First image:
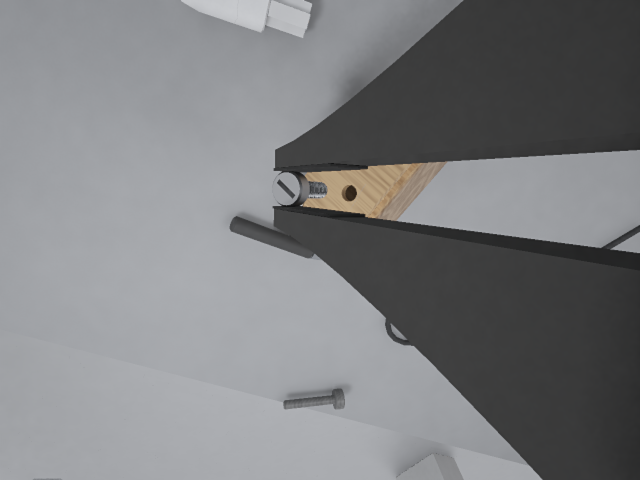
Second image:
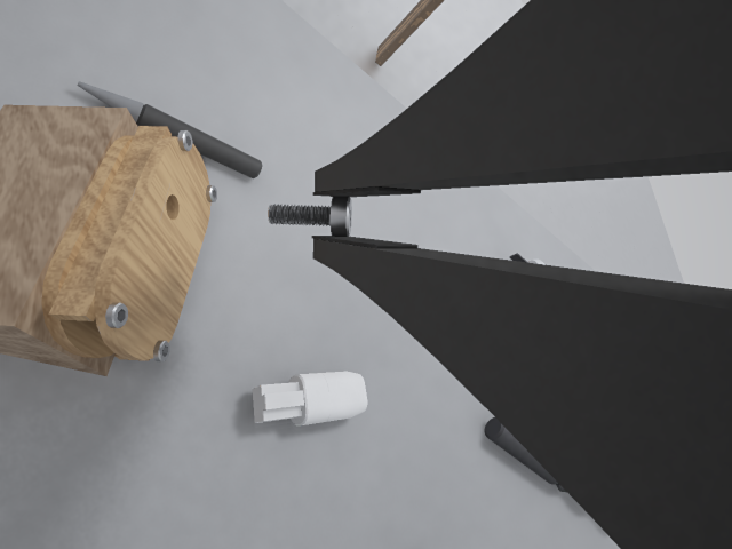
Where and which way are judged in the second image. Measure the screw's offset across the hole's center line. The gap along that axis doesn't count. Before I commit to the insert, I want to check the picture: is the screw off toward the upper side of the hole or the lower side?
It's off toward the lower side in the picture.

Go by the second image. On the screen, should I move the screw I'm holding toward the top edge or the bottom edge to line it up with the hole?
top

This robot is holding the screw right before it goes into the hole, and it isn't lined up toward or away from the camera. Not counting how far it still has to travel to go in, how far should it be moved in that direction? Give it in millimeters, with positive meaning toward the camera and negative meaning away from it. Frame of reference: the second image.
-1.9 mm
